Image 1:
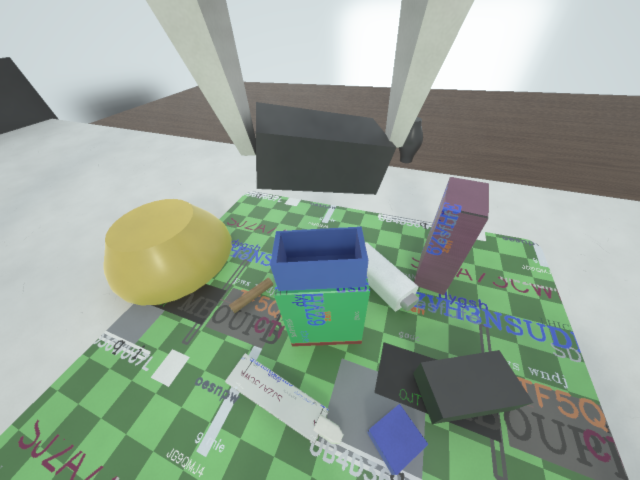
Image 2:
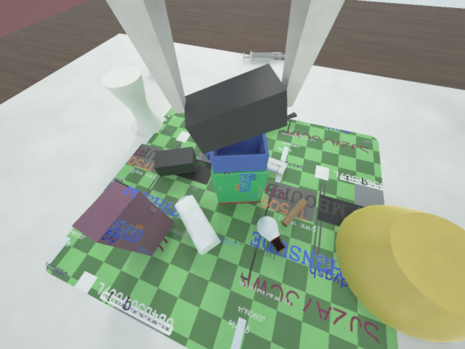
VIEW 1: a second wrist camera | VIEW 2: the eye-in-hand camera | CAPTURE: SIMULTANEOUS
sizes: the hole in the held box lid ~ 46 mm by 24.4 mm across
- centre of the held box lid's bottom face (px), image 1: (314, 174)
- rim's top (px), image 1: (318, 244)
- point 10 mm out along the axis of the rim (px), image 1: (317, 229)
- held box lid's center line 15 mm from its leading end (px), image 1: (321, 139)
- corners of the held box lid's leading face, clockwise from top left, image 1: (256, 153), (358, 162), (376, 195), (256, 189)
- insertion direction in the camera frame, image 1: [0.06, 0.71, 0.71]
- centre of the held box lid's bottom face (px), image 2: (239, 125)
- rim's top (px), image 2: (238, 144)
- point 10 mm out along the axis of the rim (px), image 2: (238, 135)
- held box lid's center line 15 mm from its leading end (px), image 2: (232, 103)
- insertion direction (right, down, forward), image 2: [0.03, 0.52, 0.86]
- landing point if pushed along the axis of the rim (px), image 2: (239, 157)
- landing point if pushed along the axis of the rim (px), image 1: (319, 228)

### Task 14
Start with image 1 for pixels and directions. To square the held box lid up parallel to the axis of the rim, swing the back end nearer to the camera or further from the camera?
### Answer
further

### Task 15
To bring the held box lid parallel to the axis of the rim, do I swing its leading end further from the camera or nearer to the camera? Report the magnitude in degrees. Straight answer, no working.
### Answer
2° nearer

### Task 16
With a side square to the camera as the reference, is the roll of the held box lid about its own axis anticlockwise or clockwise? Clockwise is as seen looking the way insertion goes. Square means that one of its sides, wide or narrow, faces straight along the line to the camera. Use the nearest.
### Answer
anticlockwise

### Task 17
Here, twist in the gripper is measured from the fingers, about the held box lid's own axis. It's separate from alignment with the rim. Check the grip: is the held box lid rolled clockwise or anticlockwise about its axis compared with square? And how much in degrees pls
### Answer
9° anticlockwise

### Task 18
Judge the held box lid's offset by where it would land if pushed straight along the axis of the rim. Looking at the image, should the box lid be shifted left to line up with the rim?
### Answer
Yes

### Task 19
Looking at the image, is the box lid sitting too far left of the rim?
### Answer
No

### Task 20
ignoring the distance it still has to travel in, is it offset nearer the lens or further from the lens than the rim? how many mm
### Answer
further from the lens, 12.0 mm

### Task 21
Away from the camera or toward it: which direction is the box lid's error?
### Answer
Away from the camera.

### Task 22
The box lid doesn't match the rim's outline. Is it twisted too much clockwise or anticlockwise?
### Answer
anticlockwise

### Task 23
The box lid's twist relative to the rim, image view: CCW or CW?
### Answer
CCW

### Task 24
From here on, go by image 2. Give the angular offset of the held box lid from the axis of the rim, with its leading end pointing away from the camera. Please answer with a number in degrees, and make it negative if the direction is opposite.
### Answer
-1
